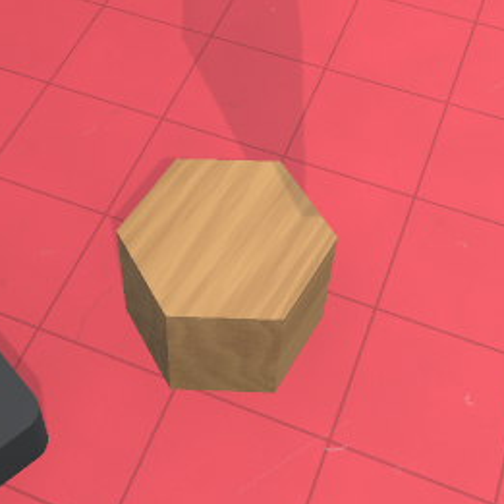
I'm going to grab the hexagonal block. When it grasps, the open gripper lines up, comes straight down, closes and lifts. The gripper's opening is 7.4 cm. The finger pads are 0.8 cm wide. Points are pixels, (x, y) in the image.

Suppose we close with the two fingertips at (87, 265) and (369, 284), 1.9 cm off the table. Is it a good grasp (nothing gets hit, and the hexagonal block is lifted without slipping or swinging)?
Yes.
